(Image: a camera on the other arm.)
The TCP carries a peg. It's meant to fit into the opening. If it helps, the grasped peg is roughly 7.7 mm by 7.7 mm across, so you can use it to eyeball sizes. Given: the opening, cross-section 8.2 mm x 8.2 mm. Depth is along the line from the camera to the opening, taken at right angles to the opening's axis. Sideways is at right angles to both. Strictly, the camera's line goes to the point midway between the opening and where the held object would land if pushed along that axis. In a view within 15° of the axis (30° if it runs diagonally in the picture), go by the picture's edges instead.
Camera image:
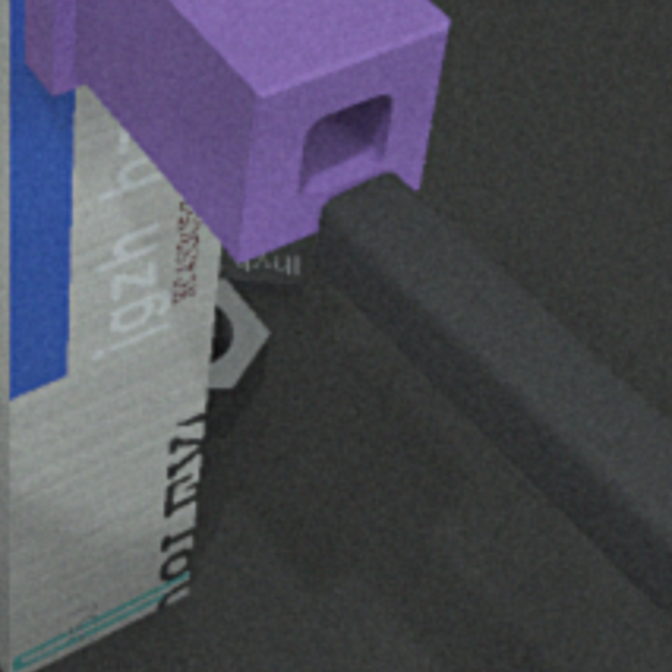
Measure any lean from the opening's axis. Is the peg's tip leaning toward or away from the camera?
It's leaning toward the camera.
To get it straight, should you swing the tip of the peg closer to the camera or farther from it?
farther
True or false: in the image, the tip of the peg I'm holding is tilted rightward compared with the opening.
False
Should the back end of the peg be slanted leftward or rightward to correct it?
It should be slanted leftward.
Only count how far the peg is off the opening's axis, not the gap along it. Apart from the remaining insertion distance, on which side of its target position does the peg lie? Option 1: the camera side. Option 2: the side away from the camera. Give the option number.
2
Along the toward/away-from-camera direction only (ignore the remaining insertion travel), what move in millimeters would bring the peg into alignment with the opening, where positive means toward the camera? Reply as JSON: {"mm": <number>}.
{"mm": 7.1}
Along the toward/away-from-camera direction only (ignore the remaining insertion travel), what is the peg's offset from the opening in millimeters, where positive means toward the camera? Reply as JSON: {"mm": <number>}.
{"mm": -7.1}
